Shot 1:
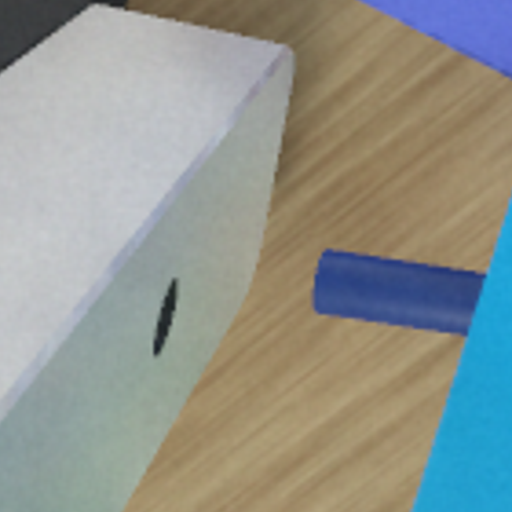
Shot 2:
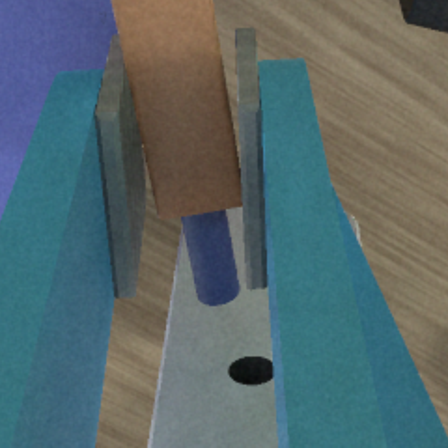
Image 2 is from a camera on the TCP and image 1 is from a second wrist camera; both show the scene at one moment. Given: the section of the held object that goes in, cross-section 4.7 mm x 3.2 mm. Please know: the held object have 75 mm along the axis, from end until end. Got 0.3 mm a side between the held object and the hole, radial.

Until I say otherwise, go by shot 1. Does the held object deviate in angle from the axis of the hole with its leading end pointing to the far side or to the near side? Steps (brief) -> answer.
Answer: If it were straight, the held object would be seen about 83° from end-on
It's seen about 77° from end-on
Its back end leans 83 - 77 = 6° to the near side, so its leading end points to the far side
Answer: Far side
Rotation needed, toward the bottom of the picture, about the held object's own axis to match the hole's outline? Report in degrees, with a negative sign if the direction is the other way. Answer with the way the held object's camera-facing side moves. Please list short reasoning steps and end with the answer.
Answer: Across its leading end, its midline runs from (318, 309) to (322, 251)
Matched to the hole, that would run from (317, 311) to (323, 249)
So it's rolled about 7° toward the bottom of the picture
Answer: -7
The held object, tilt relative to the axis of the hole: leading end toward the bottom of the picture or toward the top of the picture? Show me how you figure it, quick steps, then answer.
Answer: Leading end at (320, 280)
10 mm back along its center line: (469, 303)
If it were straight, that would be at (469, 309)
The difference has a component of 5.8 px toward the top of the picture
At about 15.48 px/mm, that's 5.8 / 15.48 = 0.4 mm
Its back end leans asin(0.4 / 10) = 2° that way, so its leading end points toward the bottom of the picture
Answer: Down
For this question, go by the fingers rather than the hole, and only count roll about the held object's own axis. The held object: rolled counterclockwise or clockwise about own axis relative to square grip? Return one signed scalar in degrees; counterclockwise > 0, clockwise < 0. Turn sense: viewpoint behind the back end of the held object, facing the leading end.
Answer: 3
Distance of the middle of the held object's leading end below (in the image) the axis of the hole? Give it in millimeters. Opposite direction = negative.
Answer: -4.1
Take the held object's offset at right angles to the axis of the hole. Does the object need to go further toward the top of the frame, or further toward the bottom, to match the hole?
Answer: Further toward the bottom
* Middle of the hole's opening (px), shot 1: (166, 317)
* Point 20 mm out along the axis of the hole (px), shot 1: (471, 375)
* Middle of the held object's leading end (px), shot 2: (218, 294)
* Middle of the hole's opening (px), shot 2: (252, 370)
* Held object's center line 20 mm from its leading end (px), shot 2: (191, 150)
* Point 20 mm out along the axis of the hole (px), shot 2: (246, 224)
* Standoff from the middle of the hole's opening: 8.8 mm
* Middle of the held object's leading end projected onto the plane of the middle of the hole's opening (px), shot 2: (222, 355)
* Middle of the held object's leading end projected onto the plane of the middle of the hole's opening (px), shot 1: (185, 254)
